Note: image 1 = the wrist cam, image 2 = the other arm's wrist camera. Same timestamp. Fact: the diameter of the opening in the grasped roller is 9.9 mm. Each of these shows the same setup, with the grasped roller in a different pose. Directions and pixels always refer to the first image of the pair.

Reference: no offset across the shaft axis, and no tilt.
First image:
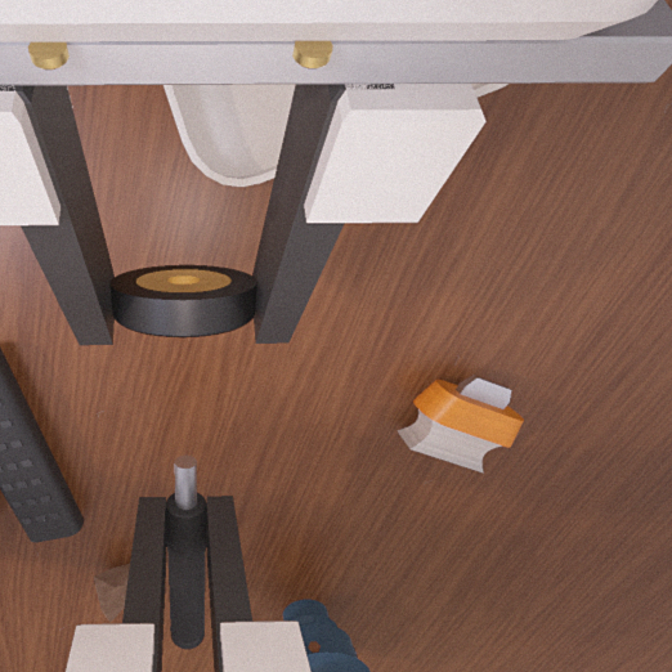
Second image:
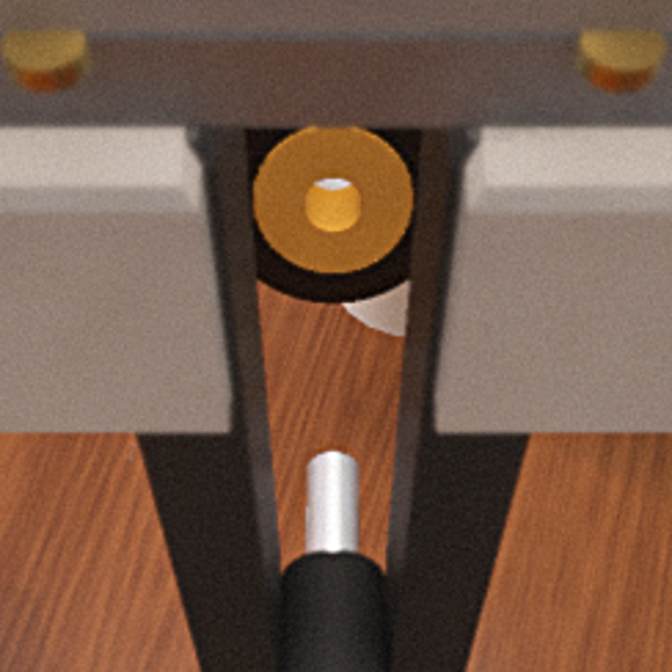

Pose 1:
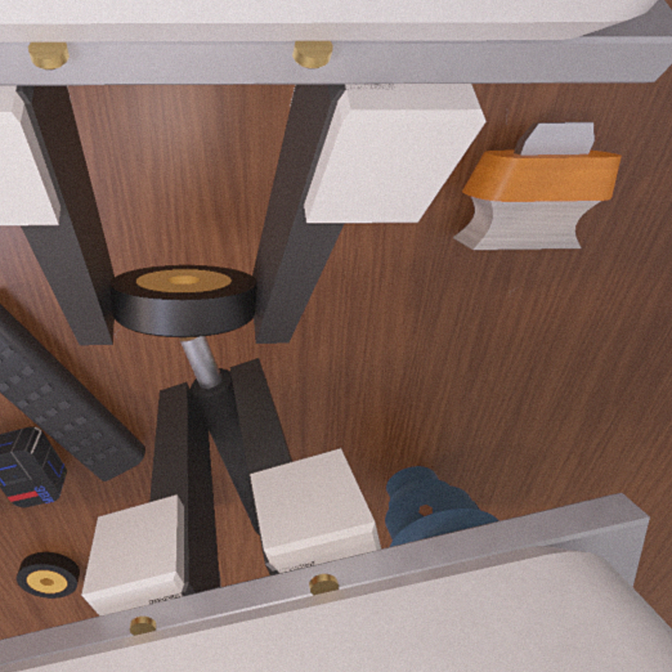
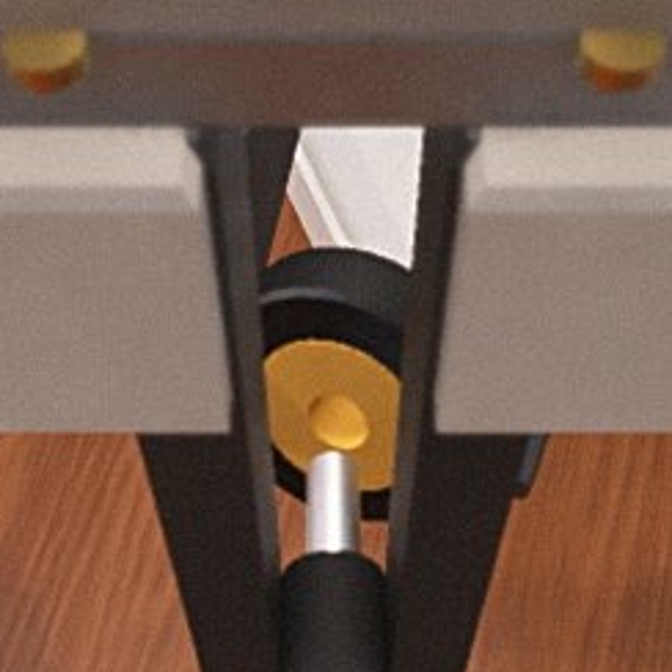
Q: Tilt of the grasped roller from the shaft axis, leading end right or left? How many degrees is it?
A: 21° left
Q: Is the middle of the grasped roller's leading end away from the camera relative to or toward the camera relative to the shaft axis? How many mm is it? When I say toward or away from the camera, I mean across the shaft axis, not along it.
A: 1.4 mm toward
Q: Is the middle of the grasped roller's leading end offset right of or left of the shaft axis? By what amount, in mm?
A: 0.5 mm right
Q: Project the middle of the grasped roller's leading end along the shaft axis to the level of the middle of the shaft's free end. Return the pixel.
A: (193, 335)
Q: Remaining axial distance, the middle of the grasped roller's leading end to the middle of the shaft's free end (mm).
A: 8.1 mm

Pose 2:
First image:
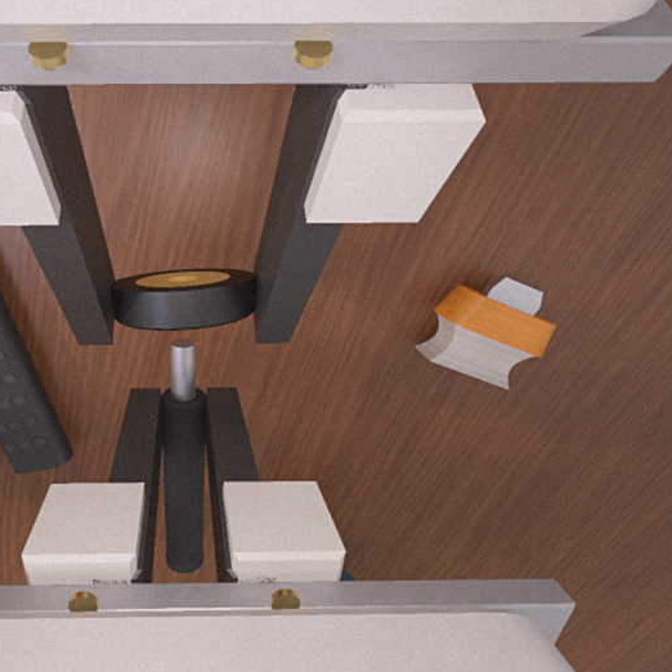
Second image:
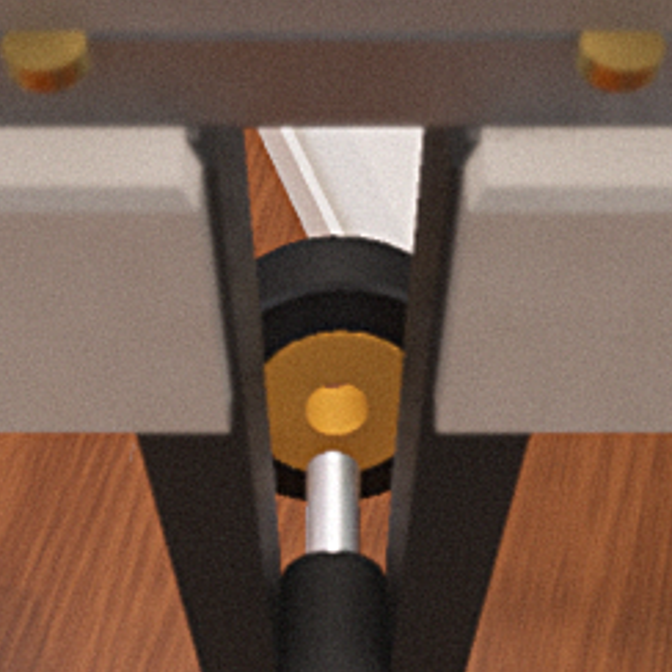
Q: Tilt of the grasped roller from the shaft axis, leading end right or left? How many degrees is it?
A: 4° right
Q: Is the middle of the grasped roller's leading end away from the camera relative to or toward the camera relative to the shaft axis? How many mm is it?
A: 1.3 mm toward
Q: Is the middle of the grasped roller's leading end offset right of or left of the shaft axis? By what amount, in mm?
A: 0.6 mm right
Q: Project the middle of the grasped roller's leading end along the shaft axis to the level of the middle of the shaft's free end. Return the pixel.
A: (185, 344)
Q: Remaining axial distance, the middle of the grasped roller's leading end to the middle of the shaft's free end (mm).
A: 10.4 mm

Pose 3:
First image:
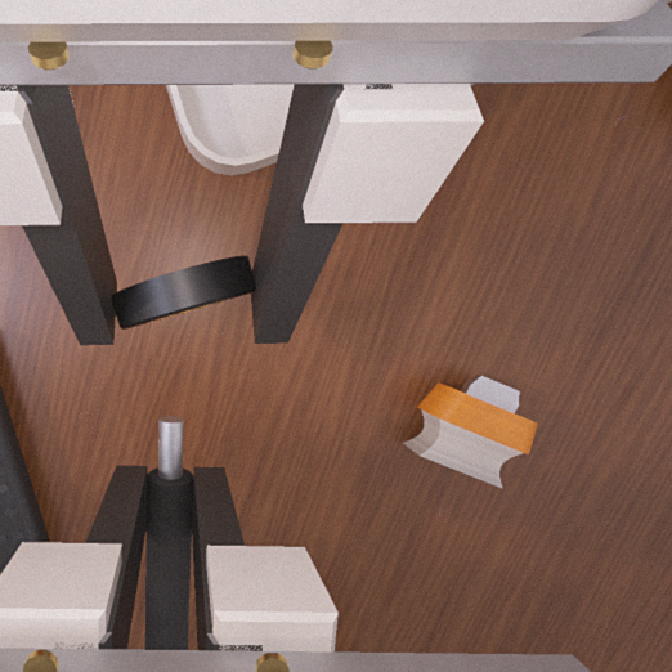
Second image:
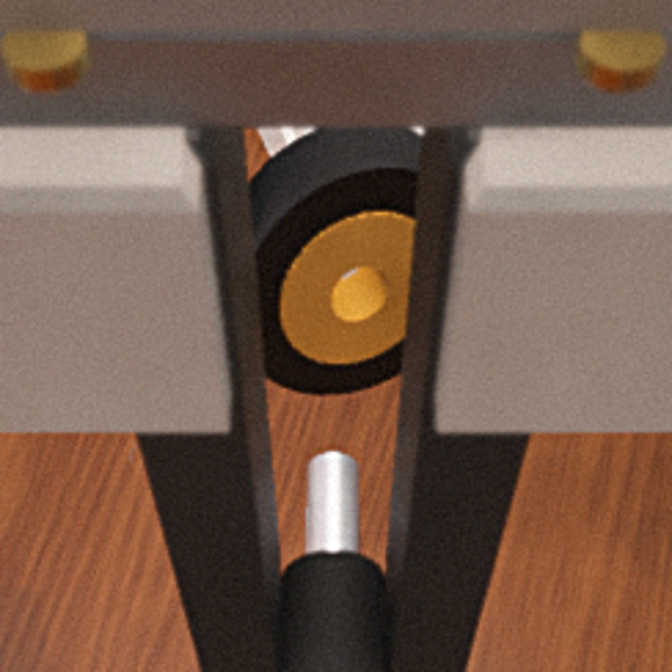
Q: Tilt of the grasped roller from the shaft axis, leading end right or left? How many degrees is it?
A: 18° right
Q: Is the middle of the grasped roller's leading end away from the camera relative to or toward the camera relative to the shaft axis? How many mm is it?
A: 0.6 mm toward
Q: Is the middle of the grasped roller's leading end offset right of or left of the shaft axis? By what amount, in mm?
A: 4.4 mm right
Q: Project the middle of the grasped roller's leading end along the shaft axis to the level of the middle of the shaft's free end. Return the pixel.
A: (185, 420)
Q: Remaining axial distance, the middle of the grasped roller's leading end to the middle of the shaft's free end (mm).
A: 34.6 mm

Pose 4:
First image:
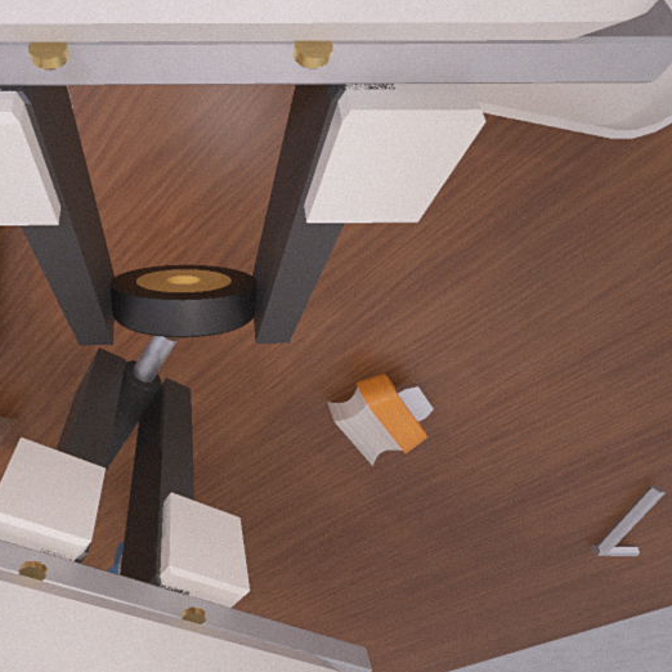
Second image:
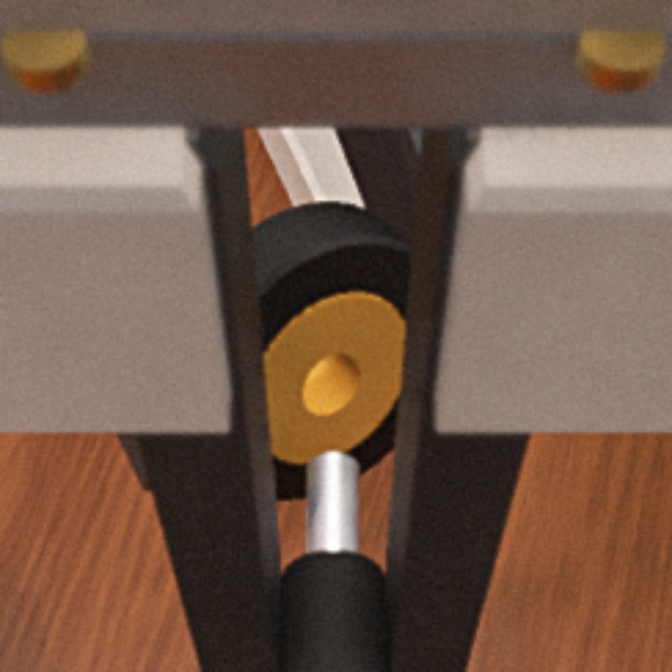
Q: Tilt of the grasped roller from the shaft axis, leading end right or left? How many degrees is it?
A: 31° right
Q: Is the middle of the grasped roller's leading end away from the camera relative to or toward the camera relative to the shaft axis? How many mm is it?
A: 5.4 mm toward
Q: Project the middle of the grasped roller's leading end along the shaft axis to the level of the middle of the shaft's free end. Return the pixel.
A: (166, 341)
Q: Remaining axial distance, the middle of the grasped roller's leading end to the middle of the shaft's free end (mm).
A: 11.3 mm

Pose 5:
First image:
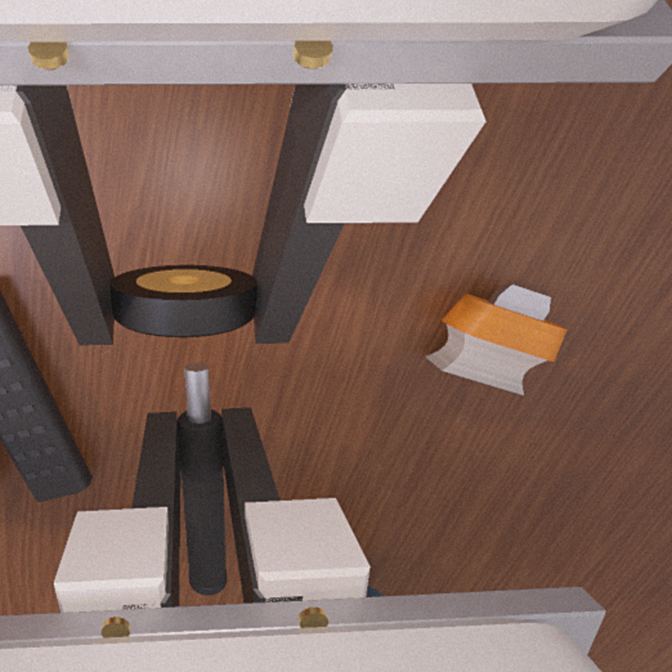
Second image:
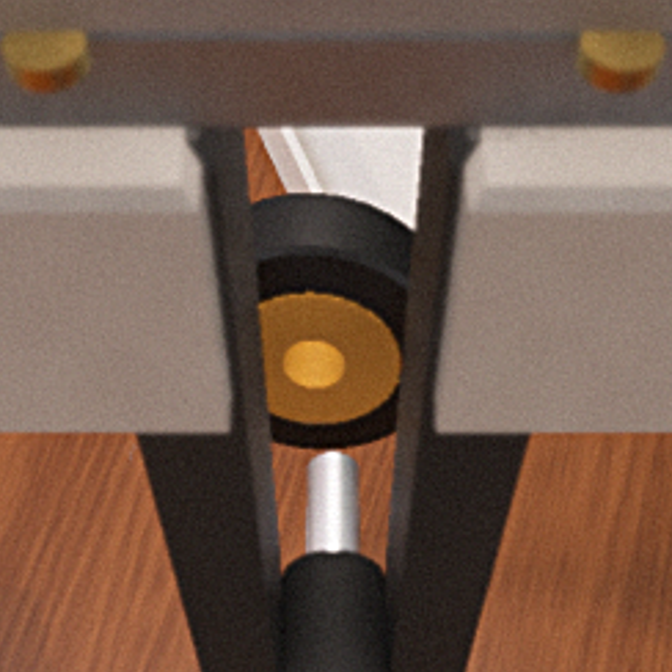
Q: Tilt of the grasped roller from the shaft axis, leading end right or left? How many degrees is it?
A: 3° left
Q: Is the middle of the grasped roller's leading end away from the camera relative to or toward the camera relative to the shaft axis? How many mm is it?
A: 2.0 mm toward
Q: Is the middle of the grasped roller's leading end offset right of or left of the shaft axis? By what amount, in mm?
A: 3.1 mm left
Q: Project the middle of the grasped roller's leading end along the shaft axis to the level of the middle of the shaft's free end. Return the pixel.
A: (187, 369)
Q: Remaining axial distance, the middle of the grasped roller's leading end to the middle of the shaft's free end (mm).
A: 18.6 mm
